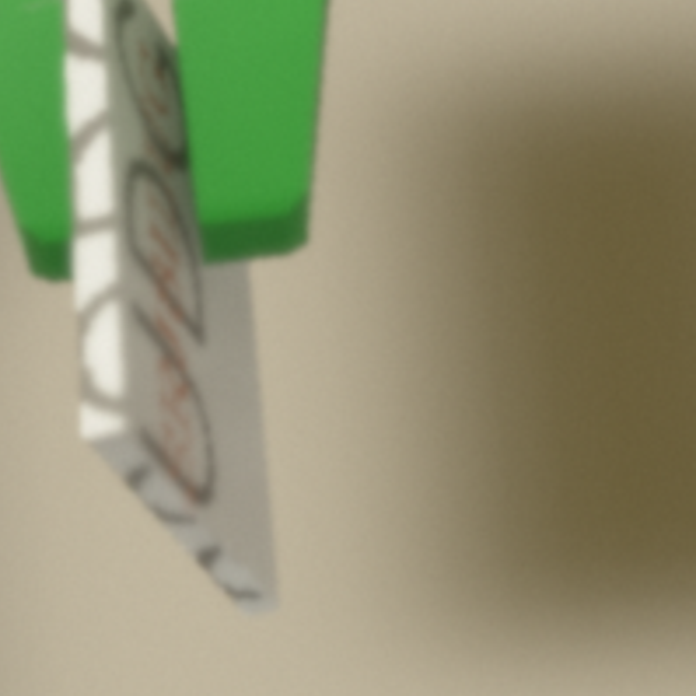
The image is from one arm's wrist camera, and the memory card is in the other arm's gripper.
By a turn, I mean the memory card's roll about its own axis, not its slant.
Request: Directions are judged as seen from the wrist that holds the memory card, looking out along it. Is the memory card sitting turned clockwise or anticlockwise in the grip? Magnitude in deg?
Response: 17° clockwise
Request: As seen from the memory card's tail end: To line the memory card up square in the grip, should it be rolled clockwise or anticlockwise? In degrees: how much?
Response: 17° anticlockwise
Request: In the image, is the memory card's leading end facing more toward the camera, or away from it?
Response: Toward
